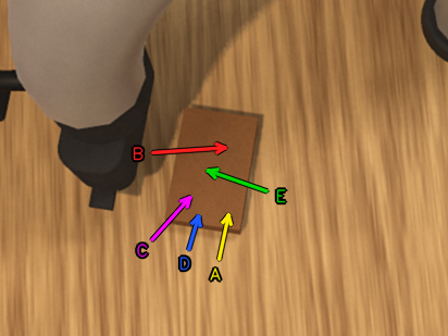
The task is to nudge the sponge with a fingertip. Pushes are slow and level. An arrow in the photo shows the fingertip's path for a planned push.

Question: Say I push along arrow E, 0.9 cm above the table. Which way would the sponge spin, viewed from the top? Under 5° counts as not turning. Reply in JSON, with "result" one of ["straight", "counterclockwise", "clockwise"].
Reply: {"result": "straight"}
